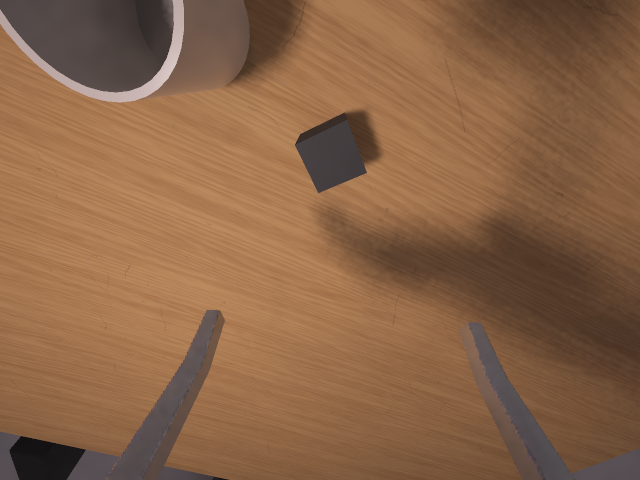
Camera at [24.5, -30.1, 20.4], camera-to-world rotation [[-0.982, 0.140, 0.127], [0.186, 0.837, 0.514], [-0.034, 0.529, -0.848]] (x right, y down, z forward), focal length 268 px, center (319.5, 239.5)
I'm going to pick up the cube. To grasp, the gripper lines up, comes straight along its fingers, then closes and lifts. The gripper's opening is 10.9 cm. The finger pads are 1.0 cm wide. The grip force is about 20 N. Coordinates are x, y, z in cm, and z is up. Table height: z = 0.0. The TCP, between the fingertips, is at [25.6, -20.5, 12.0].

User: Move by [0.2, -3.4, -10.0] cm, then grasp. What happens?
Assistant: It slips out as the fingers close.
